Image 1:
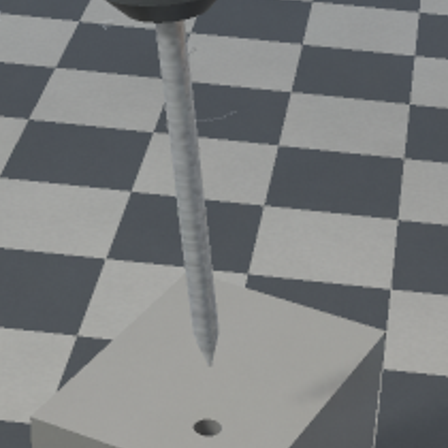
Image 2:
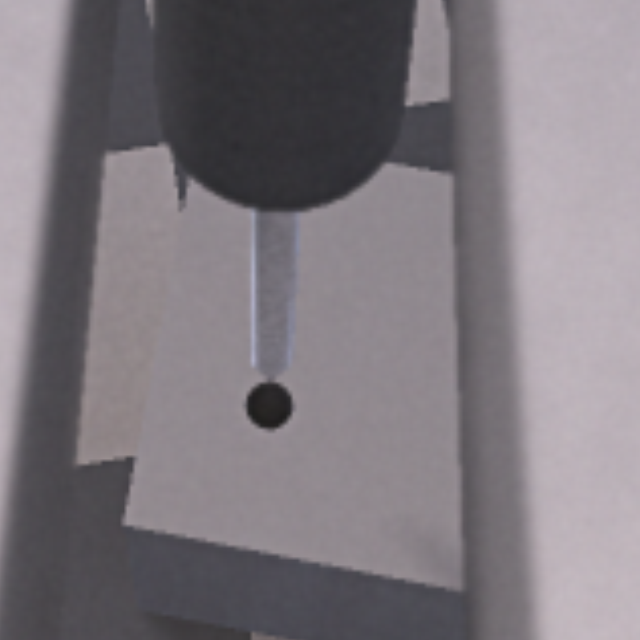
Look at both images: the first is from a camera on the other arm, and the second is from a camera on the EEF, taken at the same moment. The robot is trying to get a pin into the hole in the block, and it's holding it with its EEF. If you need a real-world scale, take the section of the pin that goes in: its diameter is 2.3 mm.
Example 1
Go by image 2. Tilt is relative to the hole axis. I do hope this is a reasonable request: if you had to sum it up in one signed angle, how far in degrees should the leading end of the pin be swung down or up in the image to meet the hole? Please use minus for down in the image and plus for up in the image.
+8°
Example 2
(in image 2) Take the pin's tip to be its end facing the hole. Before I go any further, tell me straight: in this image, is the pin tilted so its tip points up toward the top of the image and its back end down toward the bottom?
No
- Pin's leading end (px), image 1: (209, 365)
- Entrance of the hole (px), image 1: (207, 427)
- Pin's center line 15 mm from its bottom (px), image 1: (191, 208)
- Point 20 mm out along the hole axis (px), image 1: (214, 230)
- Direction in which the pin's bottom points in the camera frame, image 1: [0.06, 0.79, 0.60]
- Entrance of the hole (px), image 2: (269, 405)
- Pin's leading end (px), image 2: (270, 377)
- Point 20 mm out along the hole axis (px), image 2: (274, 316)
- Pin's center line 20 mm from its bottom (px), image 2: (275, 224)
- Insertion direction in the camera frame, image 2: [0.03, 0.43, 0.90]
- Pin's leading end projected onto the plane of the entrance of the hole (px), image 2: (269, 405)
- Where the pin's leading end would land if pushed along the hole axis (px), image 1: (207, 427)
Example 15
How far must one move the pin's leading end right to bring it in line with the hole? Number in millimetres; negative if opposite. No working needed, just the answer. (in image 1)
0.0
